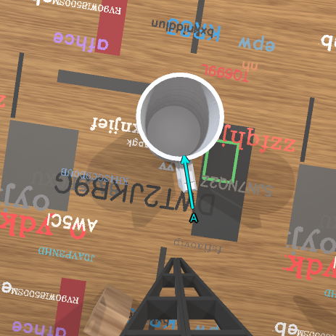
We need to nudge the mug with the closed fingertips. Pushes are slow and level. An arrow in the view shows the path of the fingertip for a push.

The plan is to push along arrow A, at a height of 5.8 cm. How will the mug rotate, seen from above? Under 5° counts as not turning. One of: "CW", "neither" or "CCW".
neither
